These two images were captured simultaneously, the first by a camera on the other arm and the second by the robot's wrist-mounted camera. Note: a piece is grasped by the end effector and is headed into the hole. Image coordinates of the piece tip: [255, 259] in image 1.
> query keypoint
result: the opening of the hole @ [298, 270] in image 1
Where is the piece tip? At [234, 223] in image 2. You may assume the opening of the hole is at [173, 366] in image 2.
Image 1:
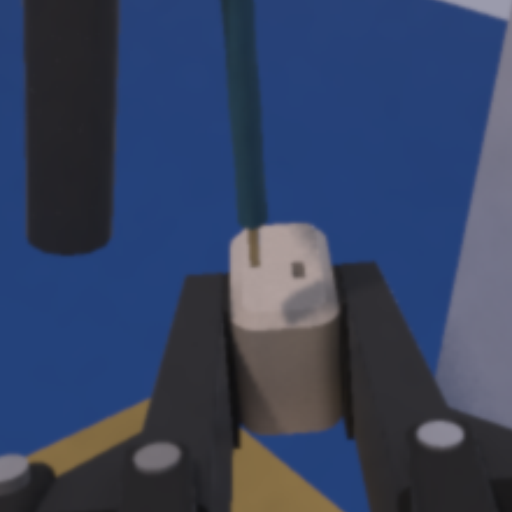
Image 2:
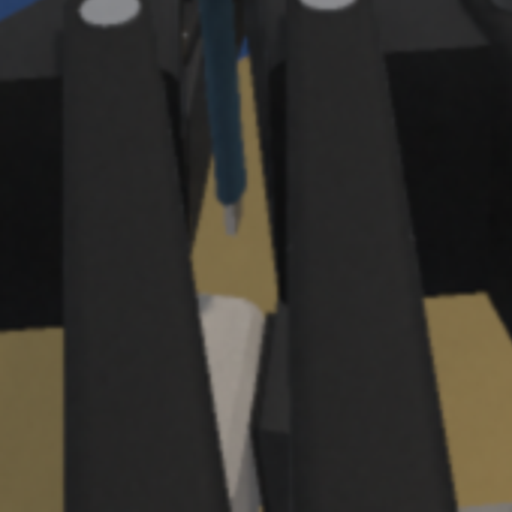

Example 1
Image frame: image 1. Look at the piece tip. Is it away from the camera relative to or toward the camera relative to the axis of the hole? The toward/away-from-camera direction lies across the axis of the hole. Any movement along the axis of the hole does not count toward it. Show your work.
Image 1: tip at [255, 259], hole at [298, 270]
Image 2: tip at [234, 223], hole at [173, 366]
Let g be the gap along the axis, d the offset away from image 1's camera, and s the offset to the right in image 1
s ≈ -6.0 mm
In image 1 it looks 1.8 mm out along the axis: 0.85 g + 0.52 d + 0.01 s = 1.8
In image 2 it looks 15.0 mm out along the axis: 0.62 g - 0.74 d + 0.27 s = 15.0
Solving: g = 10.5 mm, d = -13.6 mm
So: Toward
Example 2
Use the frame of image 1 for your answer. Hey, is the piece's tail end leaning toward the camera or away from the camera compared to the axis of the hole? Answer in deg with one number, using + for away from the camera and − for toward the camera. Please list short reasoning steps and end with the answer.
Tip at [255, 259]
30 mm back along its center line: [240, 48]
If it were straight, that would be at [238, 47]
The difference has a component of 1.2 px toward the camera
At about 2.45 px/mm, that's 1.2 / 2.45 = 0.5 mm
Its tail end leans asin(0.5 / 30) = 1° that way, so its tip points away from the camera
So: -1
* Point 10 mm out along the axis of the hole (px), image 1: [294, 212]
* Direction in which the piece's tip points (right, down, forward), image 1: [0.05, 0.91, 0.41]
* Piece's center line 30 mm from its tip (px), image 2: [219, 40]
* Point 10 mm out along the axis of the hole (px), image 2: [167, 308]
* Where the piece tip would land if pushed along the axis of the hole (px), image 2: [239, 281]
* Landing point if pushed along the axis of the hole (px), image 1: [261, 323]
